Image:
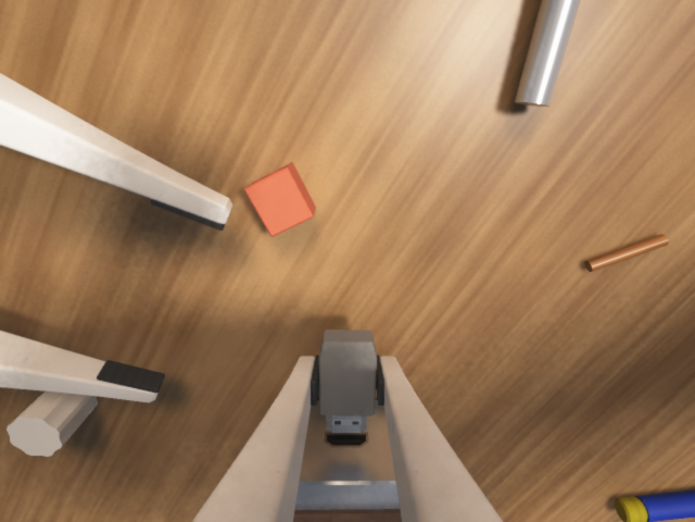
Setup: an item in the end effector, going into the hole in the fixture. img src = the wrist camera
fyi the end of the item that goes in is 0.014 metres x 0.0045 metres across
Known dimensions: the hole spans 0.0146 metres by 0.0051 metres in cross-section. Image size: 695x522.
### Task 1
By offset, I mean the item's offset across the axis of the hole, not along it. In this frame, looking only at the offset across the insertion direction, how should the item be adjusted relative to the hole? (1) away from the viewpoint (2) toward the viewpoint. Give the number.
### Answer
1

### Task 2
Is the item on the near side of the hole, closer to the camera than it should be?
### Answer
Yes

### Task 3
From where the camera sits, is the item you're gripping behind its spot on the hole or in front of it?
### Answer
In front

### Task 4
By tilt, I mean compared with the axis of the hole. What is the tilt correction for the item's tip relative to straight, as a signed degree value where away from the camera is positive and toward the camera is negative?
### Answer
+6°

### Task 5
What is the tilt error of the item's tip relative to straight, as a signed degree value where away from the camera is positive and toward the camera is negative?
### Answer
-6°
